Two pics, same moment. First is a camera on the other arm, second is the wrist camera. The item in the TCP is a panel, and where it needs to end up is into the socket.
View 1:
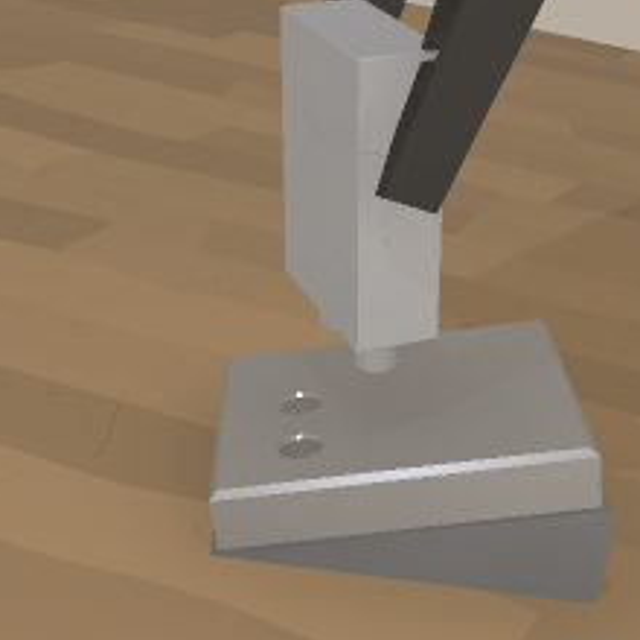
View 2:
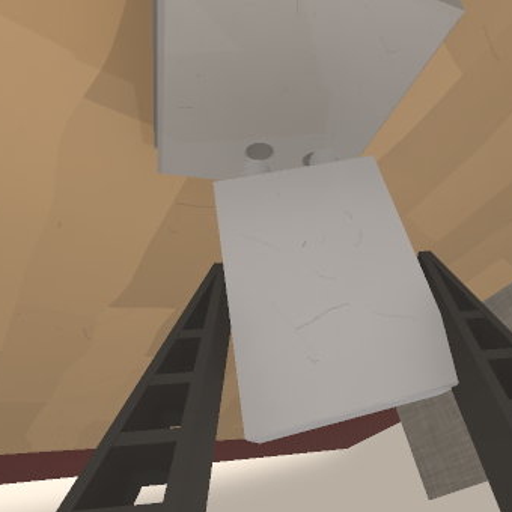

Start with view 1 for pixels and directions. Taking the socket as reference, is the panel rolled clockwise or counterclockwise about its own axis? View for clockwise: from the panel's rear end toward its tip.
counterclockwise

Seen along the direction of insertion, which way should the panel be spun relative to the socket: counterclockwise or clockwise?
It should be spun clockwise.

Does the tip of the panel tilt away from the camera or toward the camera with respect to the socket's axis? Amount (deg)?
away, 4°

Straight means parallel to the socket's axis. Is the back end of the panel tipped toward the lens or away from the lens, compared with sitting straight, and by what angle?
Toward the lens, 4°

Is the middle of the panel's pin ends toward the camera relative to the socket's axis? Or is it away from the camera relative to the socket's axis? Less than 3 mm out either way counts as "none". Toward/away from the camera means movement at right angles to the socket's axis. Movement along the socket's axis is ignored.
away

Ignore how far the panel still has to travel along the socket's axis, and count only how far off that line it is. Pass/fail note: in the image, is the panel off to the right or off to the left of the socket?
Off to the right

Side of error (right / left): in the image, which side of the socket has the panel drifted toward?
Right

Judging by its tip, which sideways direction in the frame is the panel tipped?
Left
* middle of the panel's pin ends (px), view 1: x=357, y=344
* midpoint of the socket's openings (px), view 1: x=300, y=424
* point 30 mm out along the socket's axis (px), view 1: x=280, y=290
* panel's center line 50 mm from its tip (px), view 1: x=358, y=108
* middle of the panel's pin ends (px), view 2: x=289, y=163
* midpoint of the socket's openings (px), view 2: x=288, y=157
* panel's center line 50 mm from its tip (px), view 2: x=335, y=335
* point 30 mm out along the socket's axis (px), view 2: x=298, y=237
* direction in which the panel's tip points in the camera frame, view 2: [-0.24, -0.84, 0.48]
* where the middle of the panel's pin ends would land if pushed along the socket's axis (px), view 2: x=284, y=125
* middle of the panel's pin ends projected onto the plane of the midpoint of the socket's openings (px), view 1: x=364, y=404
